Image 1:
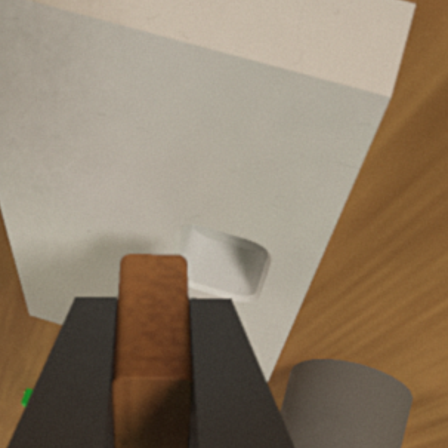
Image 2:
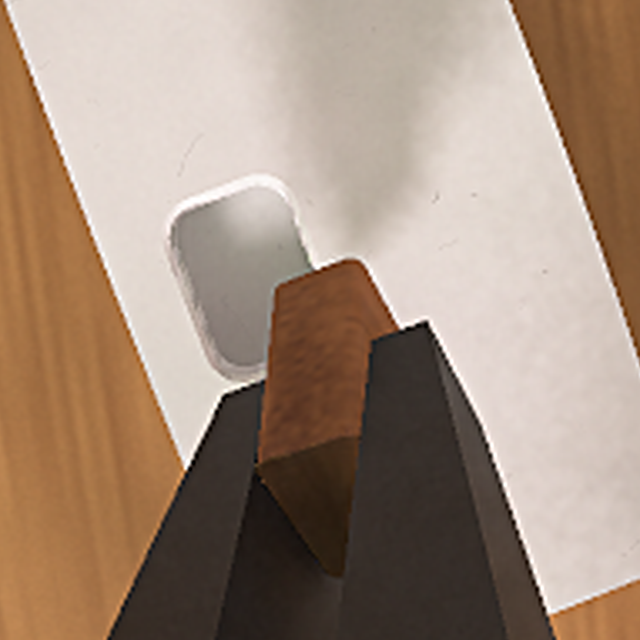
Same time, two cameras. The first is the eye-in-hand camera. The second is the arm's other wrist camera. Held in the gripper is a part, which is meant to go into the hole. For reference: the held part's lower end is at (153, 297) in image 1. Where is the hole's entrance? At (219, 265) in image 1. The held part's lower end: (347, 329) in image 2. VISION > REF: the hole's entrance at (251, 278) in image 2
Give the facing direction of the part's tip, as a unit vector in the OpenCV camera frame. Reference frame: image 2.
[0.02, -0.65, 0.76]
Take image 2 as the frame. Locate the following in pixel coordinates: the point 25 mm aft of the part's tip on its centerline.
(343, 498)
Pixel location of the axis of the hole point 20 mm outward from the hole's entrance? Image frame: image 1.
(183, 376)
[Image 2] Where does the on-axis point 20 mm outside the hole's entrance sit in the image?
(249, 285)
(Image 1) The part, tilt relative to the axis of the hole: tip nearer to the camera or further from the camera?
Further
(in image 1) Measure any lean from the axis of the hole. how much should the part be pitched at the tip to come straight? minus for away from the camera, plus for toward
+30°
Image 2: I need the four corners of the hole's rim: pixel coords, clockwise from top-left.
(159, 217), (278, 171), (342, 340), (225, 385)
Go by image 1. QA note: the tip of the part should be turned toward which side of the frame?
Right
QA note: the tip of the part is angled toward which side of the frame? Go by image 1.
Left
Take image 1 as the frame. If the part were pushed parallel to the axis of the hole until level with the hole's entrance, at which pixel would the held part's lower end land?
(177, 228)
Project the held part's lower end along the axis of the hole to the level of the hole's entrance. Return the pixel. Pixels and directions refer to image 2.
(339, 321)
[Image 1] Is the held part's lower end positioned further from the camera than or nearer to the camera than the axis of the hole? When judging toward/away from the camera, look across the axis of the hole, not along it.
Nearer
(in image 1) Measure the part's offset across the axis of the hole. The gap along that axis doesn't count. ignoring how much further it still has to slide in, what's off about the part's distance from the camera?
it's too close
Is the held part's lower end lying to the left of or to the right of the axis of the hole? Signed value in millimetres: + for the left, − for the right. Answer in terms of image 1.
8
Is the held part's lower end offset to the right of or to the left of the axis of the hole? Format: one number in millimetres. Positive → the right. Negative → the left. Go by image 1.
-8
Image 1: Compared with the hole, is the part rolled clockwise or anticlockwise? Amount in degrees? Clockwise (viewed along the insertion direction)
Anticlockwise, 5 deg
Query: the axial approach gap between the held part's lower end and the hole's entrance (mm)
12 mm
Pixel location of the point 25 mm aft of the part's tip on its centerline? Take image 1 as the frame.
(151, 415)
